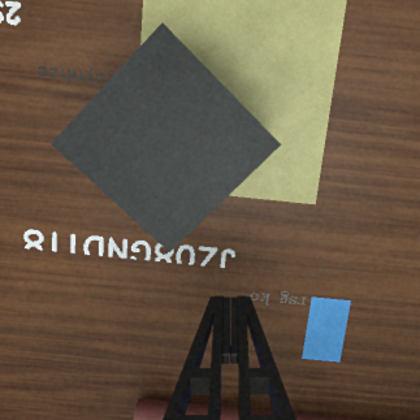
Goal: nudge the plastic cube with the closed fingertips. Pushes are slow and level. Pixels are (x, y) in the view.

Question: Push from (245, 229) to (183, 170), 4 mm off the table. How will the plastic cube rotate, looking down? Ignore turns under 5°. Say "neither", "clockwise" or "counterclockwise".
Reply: clockwise
